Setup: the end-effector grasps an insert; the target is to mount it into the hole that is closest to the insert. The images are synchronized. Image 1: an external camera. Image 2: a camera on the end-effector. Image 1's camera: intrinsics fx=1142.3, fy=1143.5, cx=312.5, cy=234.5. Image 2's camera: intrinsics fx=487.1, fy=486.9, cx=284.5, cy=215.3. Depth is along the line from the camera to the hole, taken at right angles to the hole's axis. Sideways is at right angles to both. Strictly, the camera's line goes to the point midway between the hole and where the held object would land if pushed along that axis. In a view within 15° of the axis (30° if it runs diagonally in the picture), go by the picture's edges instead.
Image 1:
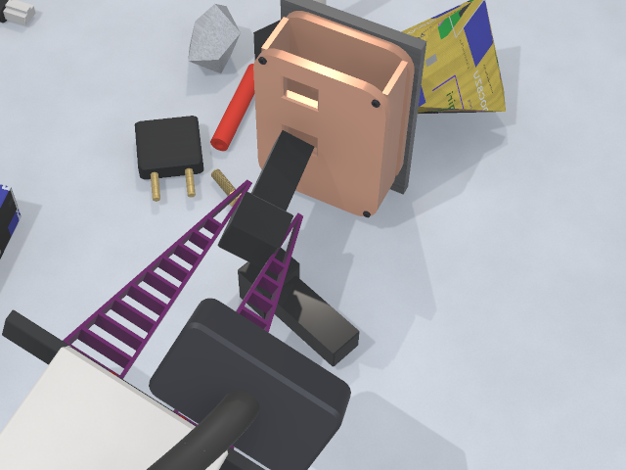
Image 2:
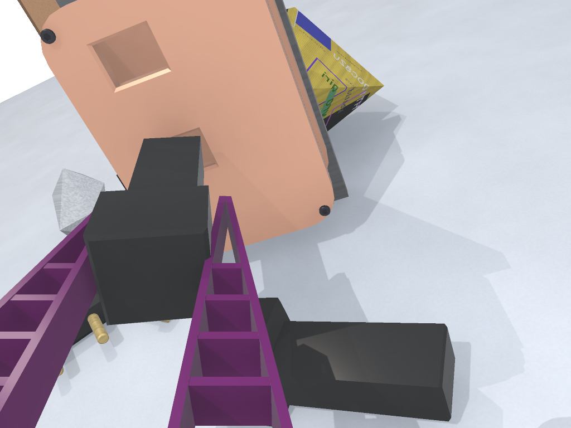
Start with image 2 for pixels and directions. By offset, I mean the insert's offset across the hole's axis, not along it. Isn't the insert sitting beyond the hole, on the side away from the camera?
No

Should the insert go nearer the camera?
No

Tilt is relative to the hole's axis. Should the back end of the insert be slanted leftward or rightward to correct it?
It should be slanted leftward.

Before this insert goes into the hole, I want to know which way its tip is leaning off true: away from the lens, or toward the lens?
Away from the lens

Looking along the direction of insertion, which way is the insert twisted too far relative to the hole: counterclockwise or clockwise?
clockwise

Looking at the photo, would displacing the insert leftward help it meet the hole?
No

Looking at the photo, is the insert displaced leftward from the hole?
Yes

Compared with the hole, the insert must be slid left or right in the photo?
Right
